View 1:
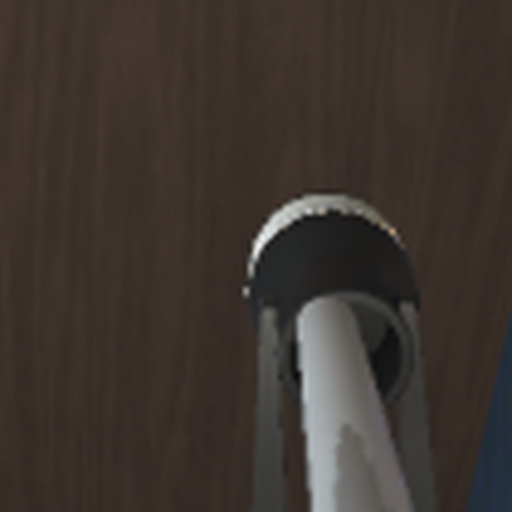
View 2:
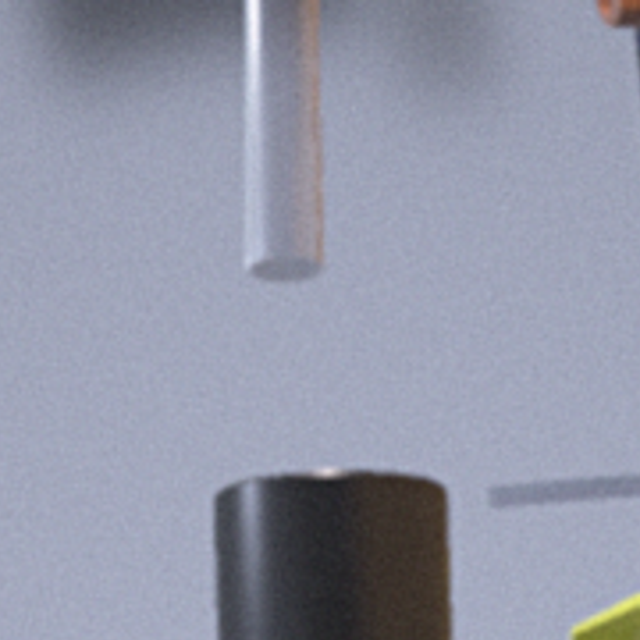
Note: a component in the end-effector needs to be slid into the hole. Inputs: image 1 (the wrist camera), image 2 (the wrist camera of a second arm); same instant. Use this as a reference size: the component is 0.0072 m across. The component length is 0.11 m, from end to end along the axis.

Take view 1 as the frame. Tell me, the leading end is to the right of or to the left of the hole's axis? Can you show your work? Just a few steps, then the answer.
Leading end at (326, 325), hole at (346, 357)
Gap along the axis ≈ 23.6 mm
Pushed straight in, it lands at (321, 294)
Its miss has a component of 23.9 px to the left
Scale that way ≈ 7.17 px/mm
Offset = 23.9 / 7.17 = 3.3 mm
=> Left
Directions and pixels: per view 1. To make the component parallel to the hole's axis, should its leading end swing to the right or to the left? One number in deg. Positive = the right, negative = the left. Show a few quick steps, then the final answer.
Leading end at (326, 325)
50 mm back along its center line: (345, 425)
If it were straight, that would be at (343, 426)
The difference has a component of 1.8 px to the right
At about 11.14 px/mm, that's 1.8 / 11.14 = 0.2 mm
Its tail end leans asin(0.2 / 50) = 0° that way
=> 0
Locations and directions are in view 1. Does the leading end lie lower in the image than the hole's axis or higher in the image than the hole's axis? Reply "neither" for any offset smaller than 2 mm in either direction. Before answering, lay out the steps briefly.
Leading end at (326, 325), hole at (346, 357)
Gap along the axis ≈ 23.6 mm
Pushed straight in, it lands at (321, 294)
Its miss has a component of 62.9 px toward the top of the picture
Scale that way ≈ 7.02 px/mm
Offset = 62.9 / 7.02 = 9.0 mm
=> Higher
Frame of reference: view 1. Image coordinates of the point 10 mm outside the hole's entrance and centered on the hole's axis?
(349, 372)
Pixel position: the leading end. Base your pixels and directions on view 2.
(286, 269)
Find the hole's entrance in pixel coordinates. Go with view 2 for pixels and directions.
(330, 490)
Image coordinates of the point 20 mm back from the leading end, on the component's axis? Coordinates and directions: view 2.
(283, 95)
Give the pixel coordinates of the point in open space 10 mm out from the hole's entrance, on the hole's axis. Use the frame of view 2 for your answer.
(327, 376)
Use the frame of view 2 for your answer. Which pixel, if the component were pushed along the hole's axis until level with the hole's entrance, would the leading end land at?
(292, 508)
